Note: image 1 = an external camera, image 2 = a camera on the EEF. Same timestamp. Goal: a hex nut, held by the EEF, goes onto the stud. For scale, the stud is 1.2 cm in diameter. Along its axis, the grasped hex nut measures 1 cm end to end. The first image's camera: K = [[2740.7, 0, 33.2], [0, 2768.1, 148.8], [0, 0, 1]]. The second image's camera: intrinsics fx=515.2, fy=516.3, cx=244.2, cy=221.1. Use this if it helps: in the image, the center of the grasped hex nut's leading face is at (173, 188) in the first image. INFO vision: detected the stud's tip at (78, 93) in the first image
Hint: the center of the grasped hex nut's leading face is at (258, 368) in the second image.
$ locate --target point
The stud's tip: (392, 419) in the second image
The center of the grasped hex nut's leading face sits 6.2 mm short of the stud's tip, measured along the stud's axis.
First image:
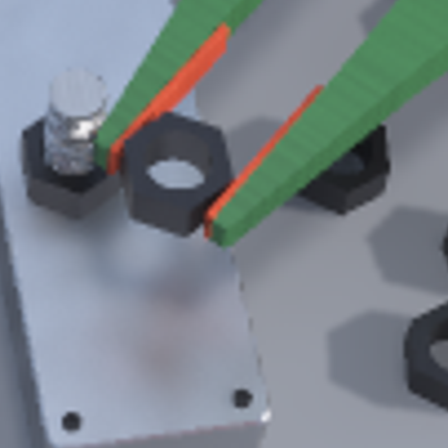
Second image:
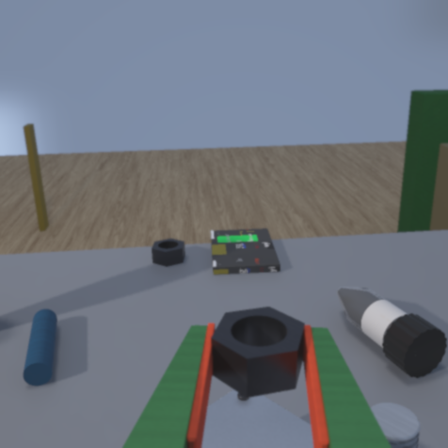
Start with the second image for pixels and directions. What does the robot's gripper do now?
Shift the hex nut 30 mm to the right and 5 mm nearer to the camera. Then slide it straight on.
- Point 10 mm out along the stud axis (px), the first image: (81, 64)
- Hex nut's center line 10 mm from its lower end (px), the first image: (178, 160)
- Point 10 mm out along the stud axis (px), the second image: (396, 381)
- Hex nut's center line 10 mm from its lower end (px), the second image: (259, 330)
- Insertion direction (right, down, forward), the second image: [0.01, 0.94, 0.34]
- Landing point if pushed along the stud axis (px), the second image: (258, 390)
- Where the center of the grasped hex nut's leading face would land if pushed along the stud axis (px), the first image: (170, 205)
